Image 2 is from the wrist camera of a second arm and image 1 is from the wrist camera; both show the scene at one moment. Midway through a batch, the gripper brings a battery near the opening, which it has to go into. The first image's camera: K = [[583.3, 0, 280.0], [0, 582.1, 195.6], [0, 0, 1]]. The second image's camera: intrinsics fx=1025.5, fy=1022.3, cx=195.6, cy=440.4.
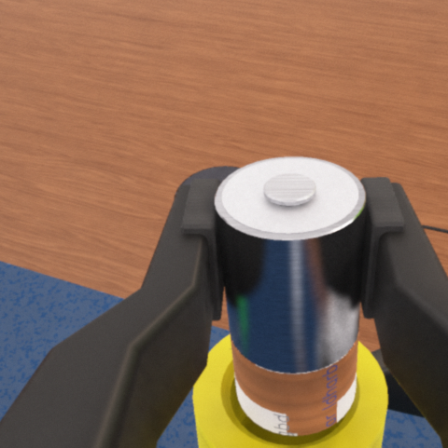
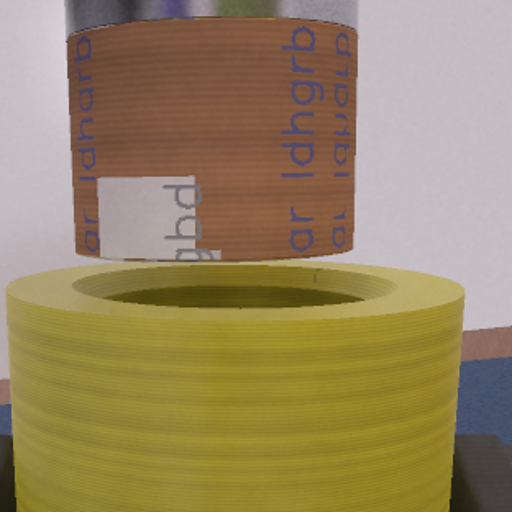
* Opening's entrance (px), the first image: [290, 386]
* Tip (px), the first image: [295, 383]
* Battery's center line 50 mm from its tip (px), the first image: [289, 192]
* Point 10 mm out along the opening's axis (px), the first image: [290, 354]
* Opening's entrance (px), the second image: [233, 283]
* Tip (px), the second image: [214, 252]
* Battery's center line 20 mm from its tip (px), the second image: [211, 26]
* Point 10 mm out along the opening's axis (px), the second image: [235, 176]
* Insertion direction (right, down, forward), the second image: [0.00, 0.96, 0.28]
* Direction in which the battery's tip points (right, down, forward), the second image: [0.02, 0.97, 0.25]
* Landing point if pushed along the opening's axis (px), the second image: [214, 285]
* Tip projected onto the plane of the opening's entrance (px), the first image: [295, 393]
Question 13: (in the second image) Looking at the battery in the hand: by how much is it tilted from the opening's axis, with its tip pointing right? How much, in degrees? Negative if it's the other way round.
1.0
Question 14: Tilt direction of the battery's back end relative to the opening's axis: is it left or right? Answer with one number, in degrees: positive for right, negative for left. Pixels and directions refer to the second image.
-1.0
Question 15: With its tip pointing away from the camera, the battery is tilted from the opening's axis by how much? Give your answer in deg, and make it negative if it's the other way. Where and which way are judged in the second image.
-1.9
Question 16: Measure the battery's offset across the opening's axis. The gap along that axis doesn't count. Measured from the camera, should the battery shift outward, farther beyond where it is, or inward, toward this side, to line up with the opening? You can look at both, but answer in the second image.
Outward
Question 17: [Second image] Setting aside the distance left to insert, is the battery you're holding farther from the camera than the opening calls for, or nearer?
Nearer
